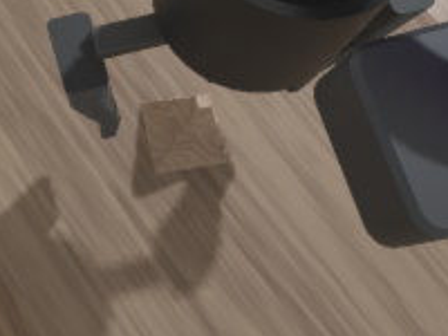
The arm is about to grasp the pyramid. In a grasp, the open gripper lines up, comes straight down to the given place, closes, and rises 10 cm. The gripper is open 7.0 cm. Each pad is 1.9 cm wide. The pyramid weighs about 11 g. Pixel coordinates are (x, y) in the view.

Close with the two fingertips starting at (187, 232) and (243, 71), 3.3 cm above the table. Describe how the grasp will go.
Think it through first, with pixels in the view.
Way in: clear.
The fingers overlap it by 1.2 cm from their tips.
They meet a corner or a slope.
That's too steep for friction to hold.
Answer: It slips out as the fingers close.
